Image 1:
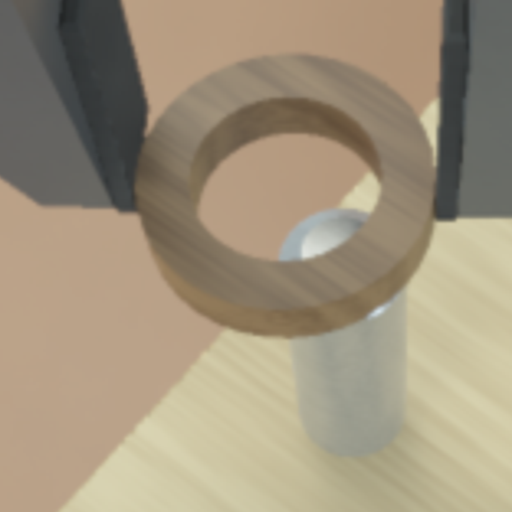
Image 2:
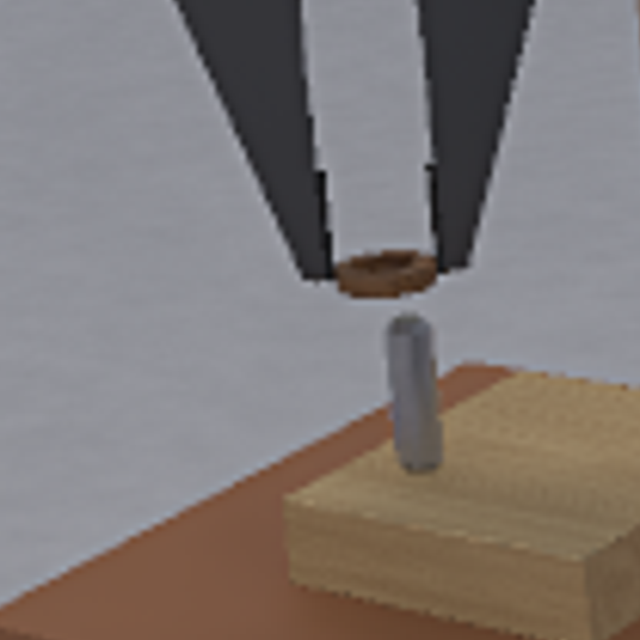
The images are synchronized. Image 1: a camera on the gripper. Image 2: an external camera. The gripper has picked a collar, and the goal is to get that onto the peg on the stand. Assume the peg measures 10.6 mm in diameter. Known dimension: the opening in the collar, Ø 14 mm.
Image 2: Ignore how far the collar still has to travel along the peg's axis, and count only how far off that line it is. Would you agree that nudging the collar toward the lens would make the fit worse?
Yes

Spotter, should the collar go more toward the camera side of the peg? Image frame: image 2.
No

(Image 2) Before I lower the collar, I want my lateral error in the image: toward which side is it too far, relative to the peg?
The left.

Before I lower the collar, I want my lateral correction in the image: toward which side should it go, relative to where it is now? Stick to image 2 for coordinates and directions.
The right.

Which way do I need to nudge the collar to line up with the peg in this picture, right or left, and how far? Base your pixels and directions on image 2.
Right, 4 mm
